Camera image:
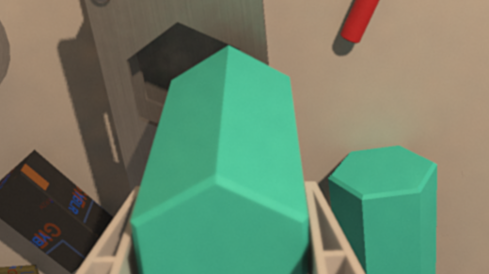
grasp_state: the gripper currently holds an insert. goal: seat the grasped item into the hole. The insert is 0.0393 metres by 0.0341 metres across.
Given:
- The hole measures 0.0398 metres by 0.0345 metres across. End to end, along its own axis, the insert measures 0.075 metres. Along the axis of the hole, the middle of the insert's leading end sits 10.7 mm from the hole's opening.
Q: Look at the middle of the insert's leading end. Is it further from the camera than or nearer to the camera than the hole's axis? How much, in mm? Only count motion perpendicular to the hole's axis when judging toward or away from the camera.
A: Further, 0.4 mm
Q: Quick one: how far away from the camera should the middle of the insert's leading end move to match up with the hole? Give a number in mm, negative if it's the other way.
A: -0.4
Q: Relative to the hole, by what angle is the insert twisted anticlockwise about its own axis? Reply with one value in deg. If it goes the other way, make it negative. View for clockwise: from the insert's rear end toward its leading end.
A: -3.8
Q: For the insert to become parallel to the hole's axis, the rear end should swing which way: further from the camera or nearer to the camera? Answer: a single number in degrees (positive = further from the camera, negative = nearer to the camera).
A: 0.0
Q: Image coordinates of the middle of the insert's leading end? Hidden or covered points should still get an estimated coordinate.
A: (232, 108)
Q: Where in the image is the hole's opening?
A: (187, 85)
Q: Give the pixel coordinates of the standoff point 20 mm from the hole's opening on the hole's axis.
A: (181, 112)
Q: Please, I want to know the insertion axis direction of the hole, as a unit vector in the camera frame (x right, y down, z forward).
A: [0.00, -0.54, 0.84]
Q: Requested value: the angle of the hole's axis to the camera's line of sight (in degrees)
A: 22.6 deg
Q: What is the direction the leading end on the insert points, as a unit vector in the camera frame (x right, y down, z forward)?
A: [0.00, -0.54, 0.84]
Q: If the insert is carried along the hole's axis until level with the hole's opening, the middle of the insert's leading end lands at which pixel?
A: (233, 94)
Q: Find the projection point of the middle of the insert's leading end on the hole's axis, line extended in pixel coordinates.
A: (184, 99)
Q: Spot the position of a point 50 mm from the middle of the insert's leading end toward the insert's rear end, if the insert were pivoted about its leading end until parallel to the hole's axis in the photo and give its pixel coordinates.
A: (226, 197)
